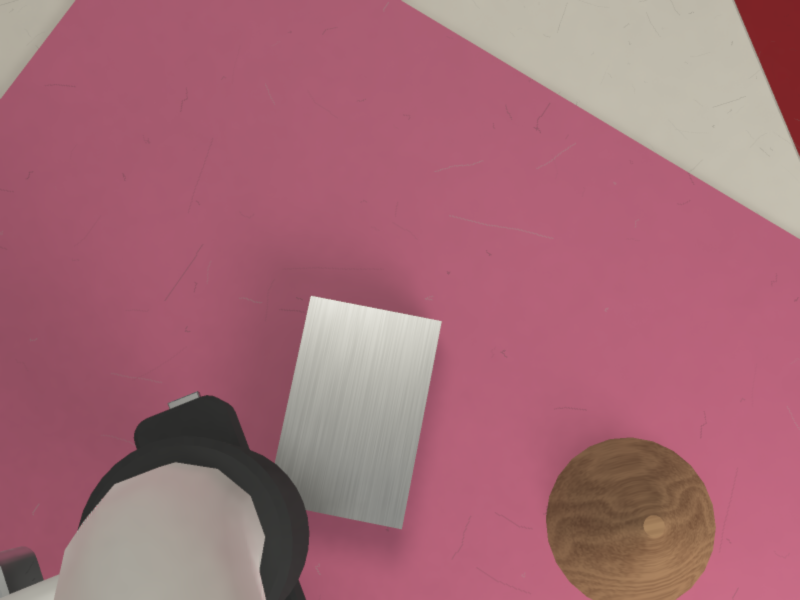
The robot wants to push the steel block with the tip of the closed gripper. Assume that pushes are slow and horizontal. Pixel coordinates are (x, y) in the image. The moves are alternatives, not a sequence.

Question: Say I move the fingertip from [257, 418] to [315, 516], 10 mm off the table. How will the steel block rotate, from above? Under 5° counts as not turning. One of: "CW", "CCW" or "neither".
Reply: CCW

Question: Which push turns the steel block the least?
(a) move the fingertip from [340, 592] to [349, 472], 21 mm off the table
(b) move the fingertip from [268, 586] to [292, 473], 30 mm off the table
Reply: (a)

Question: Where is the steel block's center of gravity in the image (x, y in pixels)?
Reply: [356, 413]

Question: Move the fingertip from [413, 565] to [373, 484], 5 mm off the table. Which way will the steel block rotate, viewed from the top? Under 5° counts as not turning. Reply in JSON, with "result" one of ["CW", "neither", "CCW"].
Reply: {"result": "neither"}

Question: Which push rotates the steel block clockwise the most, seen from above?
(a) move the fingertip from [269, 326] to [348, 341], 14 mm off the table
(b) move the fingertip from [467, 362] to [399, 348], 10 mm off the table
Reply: (a)

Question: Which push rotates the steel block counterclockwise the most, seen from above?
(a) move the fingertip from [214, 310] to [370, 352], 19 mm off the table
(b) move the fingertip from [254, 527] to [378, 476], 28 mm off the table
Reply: (b)
